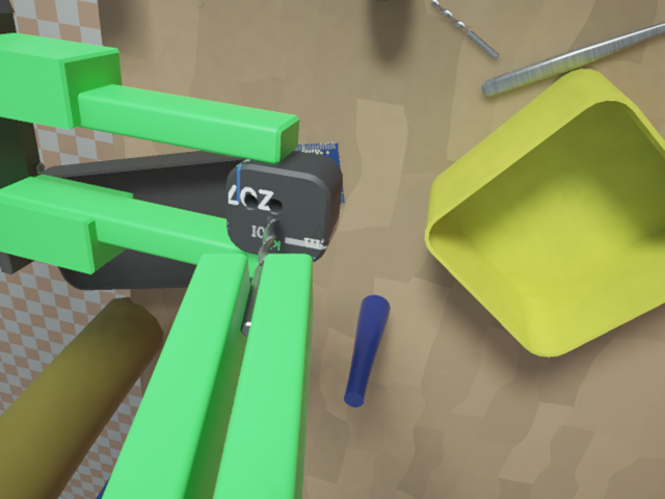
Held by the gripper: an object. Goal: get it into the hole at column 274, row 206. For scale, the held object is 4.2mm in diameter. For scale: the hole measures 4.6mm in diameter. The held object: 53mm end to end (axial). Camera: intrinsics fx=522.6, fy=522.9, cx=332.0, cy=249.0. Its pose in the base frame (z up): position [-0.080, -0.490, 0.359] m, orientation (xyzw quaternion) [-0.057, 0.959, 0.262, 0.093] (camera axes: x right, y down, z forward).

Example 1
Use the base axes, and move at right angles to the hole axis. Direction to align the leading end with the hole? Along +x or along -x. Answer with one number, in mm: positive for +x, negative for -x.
0.3
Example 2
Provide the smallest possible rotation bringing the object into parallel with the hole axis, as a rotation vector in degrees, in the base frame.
[3, 12, 0]
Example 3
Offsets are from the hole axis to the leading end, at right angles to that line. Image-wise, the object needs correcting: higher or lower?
Higher
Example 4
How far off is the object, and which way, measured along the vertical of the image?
3.3 mm toward the bottom
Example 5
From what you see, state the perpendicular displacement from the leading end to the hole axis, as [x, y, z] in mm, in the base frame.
[0.3, -3.3, -0.1]
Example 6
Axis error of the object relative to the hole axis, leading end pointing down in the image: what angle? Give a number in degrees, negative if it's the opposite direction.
-4
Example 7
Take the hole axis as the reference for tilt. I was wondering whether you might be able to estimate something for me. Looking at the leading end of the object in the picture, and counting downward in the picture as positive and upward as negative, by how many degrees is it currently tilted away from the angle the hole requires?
-4°
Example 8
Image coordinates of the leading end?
(273, 219)
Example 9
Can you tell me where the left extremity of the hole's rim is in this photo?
(267, 205)
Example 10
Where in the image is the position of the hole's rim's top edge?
(274, 199)
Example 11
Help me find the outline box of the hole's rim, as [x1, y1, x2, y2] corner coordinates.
[267, 199, 281, 213]
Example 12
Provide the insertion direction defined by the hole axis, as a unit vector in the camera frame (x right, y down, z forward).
[0.21, -0.45, 0.87]
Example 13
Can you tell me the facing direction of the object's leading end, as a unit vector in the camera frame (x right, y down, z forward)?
[0.01, -0.53, 0.85]
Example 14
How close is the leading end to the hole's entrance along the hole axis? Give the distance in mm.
2.3 mm
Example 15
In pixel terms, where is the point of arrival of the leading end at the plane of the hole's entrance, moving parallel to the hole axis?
(275, 216)
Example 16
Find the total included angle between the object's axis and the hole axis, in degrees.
12
